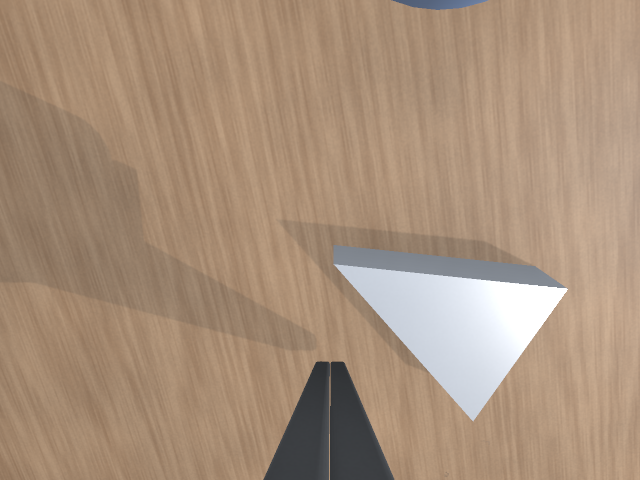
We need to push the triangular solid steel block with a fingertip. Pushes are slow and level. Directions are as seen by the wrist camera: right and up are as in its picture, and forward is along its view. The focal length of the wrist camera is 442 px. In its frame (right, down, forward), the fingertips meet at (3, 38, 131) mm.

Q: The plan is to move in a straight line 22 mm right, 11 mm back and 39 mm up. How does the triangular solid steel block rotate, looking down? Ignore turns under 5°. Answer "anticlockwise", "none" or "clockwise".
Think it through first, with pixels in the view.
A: The push goes from (330, 367) to (413, 235).
In the view, it goes mostly up.
The center of mass is at (449, 313).
The push's line passes left of the center of mass.
Pushing up, left of the center of mass, turns it clockwise.
Answer: clockwise

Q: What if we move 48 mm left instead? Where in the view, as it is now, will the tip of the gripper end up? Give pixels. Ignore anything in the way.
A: (167, 367)

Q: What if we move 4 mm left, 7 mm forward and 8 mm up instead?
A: (317, 334)
